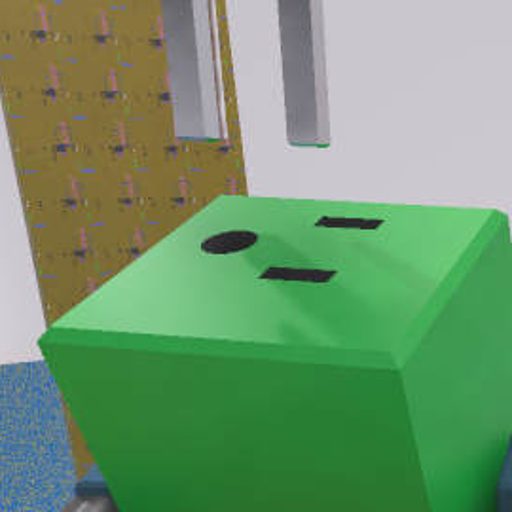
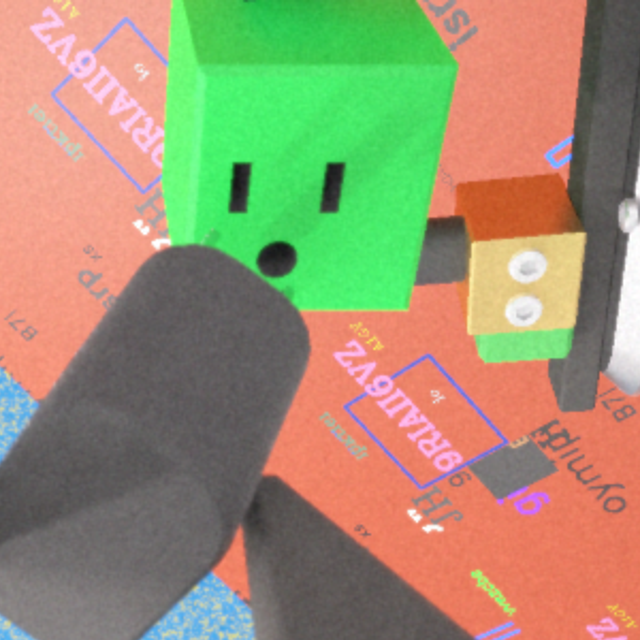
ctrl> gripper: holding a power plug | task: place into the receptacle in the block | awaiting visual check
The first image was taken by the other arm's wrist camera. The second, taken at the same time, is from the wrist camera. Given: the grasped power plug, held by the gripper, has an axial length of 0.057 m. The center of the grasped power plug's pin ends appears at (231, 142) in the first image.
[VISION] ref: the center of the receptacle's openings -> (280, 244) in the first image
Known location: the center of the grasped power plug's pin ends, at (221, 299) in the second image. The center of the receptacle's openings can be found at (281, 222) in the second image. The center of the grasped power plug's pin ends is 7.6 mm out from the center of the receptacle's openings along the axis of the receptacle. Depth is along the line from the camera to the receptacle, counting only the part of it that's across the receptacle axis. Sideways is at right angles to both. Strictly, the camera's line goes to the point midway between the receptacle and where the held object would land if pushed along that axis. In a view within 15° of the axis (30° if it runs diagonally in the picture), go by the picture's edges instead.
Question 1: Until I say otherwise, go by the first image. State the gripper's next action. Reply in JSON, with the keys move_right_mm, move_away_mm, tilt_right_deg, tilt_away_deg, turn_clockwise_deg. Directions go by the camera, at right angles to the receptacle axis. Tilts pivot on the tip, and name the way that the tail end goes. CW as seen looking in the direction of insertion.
{"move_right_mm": 1.8, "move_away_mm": -11.5, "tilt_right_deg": -12, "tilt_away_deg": -18, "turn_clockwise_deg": -30}
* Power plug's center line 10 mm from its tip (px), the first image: (222, 44)
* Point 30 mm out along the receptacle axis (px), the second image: (315, 335)
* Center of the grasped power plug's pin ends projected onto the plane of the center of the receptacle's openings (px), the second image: (215, 272)
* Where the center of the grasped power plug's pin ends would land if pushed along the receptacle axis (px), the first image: (251, 209)
